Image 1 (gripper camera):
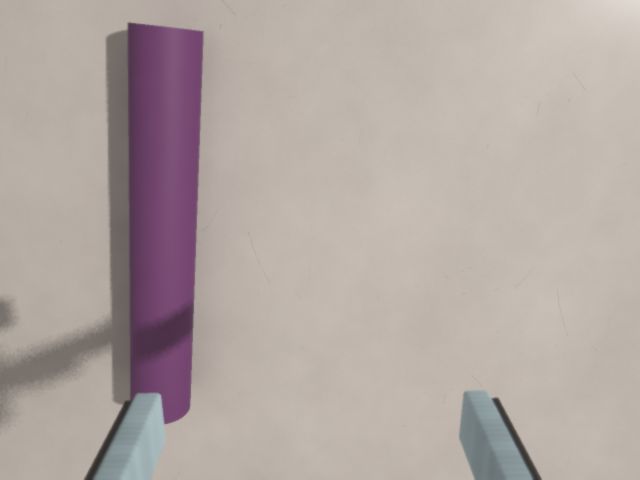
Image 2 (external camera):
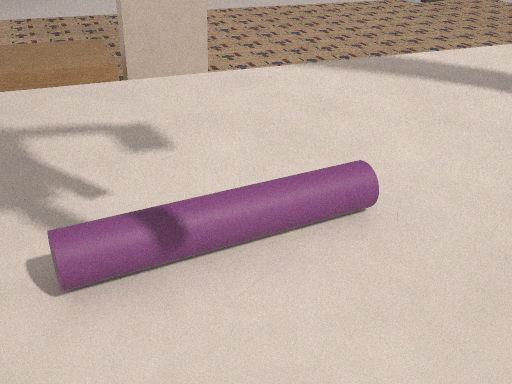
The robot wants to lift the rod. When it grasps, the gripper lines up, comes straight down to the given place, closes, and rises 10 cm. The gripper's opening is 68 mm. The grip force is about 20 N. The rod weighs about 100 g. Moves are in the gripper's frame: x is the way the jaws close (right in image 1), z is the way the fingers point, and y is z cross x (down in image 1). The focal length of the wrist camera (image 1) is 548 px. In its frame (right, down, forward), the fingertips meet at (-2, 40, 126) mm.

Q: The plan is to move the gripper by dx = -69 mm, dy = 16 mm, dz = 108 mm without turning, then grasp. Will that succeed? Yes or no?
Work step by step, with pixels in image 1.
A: Open fingertips: (68, 287) and (229, 286)
Their height above the table: 32 mm
Way in: clear.
Between the pads: nothing. They close 3 mm short of it.
Answer: No
